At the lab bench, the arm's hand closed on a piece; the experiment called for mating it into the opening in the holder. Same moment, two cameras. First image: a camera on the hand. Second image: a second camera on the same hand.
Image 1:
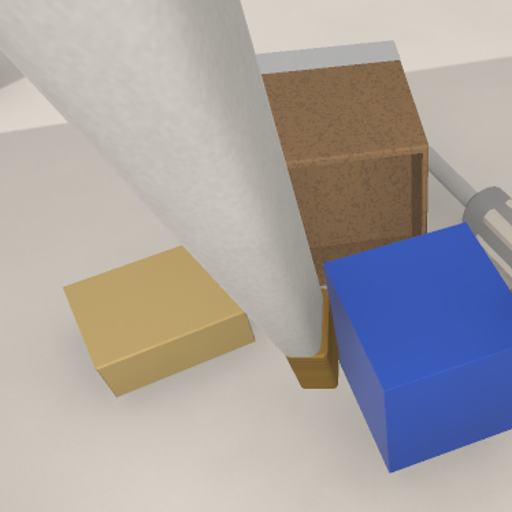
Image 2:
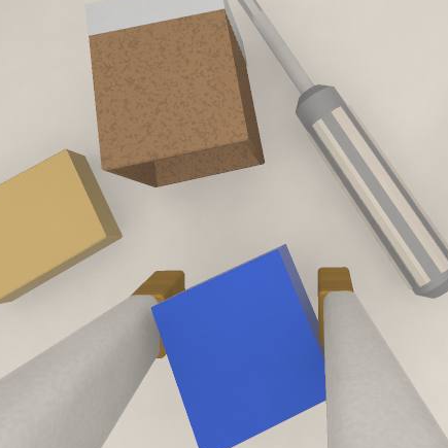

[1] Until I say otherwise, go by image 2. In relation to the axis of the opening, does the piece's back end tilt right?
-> Yes
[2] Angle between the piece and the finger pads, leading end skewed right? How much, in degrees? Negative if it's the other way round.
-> -22.9
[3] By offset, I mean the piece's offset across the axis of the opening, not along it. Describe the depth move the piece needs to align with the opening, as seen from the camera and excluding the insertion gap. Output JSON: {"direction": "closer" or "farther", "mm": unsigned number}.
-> {"direction": "farther", "mm": 4}
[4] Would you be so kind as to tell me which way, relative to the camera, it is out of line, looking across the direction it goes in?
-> Toward the camera
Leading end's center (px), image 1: (397, 297)
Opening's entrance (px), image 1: (357, 225)
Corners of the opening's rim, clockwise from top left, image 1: (277, 170), (422, 152), (421, 268), (302, 285)
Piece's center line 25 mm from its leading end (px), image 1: (447, 392)
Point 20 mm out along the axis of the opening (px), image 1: (371, 287)
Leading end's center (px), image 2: (227, 270)
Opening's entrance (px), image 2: (195, 166)
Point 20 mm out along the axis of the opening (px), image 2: (207, 246)
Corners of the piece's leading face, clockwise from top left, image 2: (150, 307), (188, 288), (285, 243), (278, 248)
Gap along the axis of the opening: 27 mm
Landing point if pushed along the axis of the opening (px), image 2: (210, 161)
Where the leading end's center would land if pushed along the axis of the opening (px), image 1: (375, 212)
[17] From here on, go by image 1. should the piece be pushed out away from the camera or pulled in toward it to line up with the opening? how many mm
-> pushed out away from the camera, 2 mm
